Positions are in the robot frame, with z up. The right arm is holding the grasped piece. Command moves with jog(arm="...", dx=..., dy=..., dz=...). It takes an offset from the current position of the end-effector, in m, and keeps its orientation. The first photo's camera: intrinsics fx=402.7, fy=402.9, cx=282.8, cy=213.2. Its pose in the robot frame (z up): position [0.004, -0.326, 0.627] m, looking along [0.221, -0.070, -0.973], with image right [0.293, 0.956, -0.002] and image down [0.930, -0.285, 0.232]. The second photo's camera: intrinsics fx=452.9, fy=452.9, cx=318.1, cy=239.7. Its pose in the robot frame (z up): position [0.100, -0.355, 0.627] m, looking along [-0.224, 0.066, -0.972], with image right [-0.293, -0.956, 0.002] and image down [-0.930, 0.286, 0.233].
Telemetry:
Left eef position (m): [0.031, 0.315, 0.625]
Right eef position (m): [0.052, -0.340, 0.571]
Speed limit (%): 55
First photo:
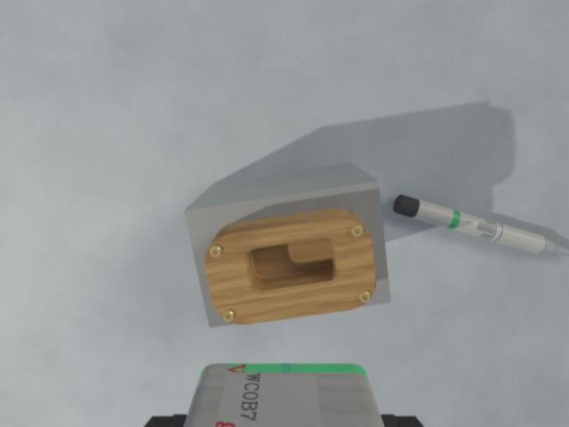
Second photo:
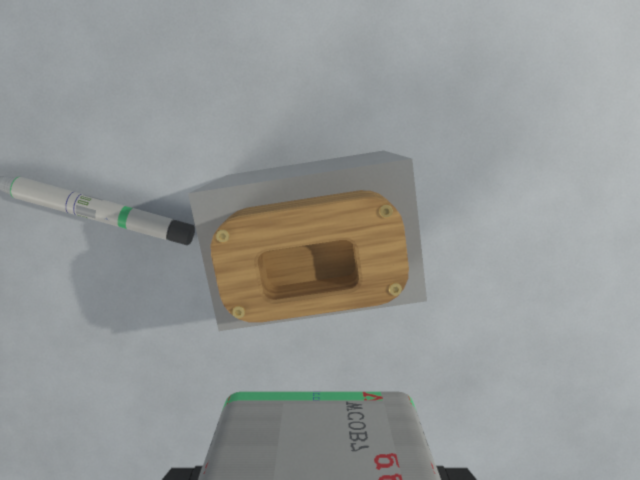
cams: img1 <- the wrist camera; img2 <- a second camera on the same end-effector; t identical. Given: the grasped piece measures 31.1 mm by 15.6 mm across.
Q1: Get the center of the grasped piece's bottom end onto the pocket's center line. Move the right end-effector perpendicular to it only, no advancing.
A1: jog(arm="right", dx=0.004, dy=0.002, dz=0.000)
